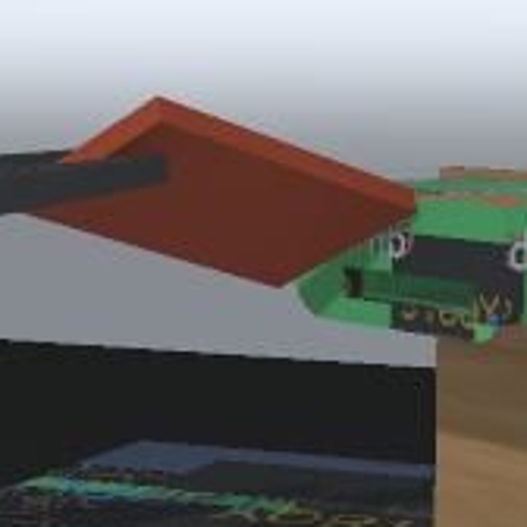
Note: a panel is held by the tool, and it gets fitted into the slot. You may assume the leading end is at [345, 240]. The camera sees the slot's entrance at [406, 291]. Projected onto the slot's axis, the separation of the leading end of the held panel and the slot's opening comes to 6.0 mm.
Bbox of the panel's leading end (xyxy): [275, 189, 418, 288]
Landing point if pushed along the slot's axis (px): [365, 238]
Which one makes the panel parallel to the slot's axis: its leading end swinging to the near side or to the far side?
Near side
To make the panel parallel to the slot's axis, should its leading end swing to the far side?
No
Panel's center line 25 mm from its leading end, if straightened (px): [257, 245]
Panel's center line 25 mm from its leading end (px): [269, 215]
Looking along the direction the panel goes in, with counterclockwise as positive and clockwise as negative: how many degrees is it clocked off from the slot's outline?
29°
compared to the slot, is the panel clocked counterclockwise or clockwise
counterclockwise
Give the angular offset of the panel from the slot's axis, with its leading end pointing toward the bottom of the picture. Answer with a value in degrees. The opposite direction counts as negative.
15
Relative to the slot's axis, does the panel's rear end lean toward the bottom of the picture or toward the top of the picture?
Up
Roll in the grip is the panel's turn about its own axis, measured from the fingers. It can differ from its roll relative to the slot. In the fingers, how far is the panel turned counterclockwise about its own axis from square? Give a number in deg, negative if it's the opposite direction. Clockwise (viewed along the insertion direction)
31
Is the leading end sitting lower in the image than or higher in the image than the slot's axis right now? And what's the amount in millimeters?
13 mm higher
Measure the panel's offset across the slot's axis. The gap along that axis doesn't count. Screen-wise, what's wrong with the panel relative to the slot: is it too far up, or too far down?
It's too far up on the screen.
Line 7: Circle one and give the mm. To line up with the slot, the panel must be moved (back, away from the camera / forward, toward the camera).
Forward, toward the camera, 14 mm
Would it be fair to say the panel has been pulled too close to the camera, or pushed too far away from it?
pushed
